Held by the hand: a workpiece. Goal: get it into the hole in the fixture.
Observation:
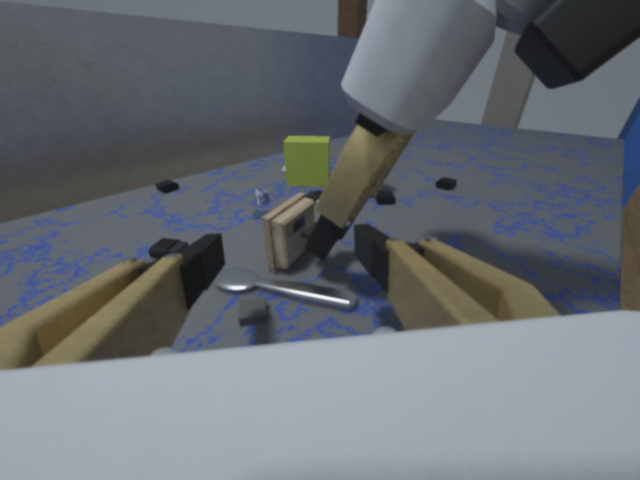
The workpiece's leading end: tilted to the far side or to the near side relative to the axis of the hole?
Near side
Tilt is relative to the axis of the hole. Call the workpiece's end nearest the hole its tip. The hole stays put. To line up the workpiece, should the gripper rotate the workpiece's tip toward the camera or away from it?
Rotate the tip 5° away from the camera.
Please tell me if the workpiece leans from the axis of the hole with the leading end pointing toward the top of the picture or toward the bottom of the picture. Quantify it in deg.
Up, 10°
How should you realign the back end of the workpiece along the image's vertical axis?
Tilt it up
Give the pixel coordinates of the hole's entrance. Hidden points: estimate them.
(299, 224)
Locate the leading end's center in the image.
(306, 227)
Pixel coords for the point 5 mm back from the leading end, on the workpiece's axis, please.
(312, 229)
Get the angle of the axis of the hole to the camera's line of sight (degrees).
62°
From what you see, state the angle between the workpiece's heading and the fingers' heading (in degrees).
76°
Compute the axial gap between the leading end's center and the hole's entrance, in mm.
6.2 mm
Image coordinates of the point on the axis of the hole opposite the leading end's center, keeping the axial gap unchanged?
(305, 225)
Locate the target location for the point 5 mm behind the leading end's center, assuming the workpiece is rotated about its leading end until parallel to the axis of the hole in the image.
(312, 228)
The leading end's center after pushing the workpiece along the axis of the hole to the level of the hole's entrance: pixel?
(300, 225)
